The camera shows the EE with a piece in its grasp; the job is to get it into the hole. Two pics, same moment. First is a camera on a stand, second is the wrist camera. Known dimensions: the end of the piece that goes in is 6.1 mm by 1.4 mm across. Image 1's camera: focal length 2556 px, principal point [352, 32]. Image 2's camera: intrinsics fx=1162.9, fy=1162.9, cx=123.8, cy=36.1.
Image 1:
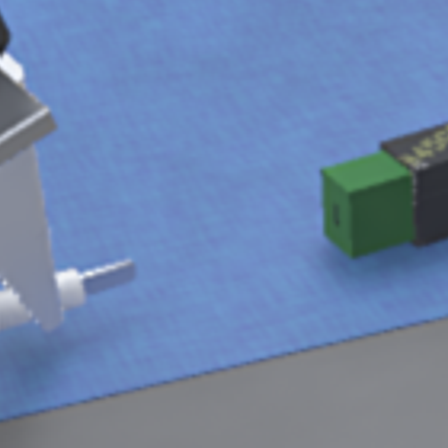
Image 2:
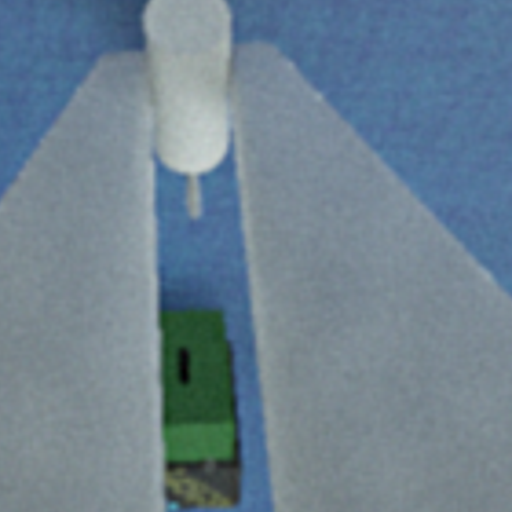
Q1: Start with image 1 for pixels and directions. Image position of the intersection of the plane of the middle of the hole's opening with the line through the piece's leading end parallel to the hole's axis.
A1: [332, 209]

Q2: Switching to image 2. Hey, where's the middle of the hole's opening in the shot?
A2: [183, 365]

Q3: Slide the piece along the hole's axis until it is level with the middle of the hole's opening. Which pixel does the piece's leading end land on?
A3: [196, 366]

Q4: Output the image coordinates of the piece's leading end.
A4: [192, 203]

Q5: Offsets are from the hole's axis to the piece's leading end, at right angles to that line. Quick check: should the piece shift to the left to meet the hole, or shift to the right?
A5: It should shift to the left.

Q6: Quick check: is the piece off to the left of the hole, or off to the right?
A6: It's off to the right.

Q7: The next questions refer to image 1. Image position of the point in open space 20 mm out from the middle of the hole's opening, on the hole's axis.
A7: [268, 234]

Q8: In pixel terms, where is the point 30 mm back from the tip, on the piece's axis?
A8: [24, 303]

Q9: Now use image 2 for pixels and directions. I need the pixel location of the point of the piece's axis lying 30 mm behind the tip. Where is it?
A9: [188, 69]

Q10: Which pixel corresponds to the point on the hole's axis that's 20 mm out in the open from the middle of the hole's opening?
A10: [181, 317]

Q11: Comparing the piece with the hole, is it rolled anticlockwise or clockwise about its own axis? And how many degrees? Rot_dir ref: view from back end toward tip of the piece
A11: 0°

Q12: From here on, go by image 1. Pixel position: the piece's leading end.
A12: [135, 269]

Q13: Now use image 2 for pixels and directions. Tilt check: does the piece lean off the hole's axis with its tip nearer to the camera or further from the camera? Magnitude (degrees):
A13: 0°

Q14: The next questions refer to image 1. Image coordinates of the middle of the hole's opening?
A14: [336, 214]

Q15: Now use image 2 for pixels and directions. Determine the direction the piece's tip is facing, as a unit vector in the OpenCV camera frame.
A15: [0.06, 0.60, 0.80]

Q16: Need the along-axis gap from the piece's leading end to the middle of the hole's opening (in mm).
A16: 56 mm

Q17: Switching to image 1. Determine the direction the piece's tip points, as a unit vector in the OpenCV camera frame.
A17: [0.87, -0.24, 0.43]

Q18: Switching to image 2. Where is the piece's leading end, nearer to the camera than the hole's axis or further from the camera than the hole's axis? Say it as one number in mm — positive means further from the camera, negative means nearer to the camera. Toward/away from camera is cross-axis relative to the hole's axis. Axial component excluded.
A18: 0

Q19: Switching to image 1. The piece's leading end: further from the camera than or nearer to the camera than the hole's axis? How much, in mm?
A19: Further, 2 mm
